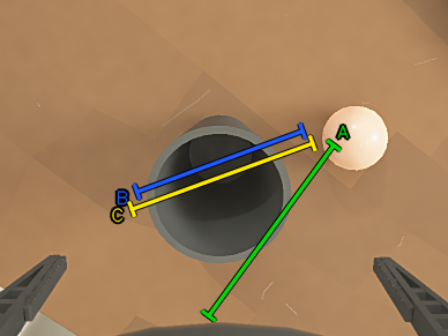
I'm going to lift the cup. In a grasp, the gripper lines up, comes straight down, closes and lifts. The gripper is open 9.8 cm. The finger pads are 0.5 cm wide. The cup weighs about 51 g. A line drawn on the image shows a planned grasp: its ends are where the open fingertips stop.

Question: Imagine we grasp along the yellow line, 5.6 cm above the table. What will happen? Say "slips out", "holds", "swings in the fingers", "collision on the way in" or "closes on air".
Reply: holds
